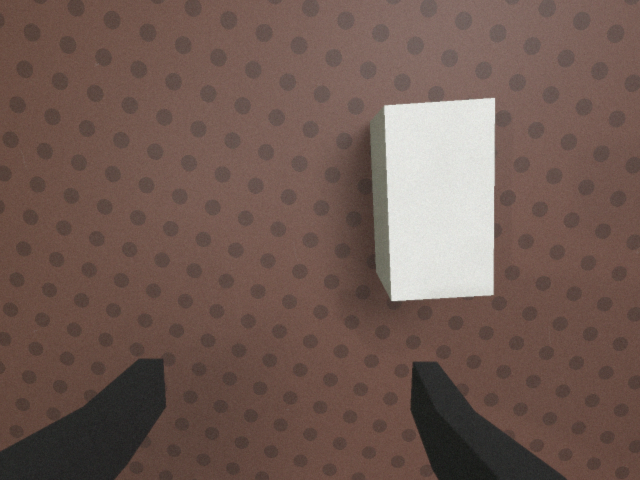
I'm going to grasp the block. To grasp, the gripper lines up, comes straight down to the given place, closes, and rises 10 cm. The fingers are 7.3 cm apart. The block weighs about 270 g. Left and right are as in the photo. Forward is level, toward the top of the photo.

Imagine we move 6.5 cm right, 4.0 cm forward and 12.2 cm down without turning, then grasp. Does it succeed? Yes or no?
Yes
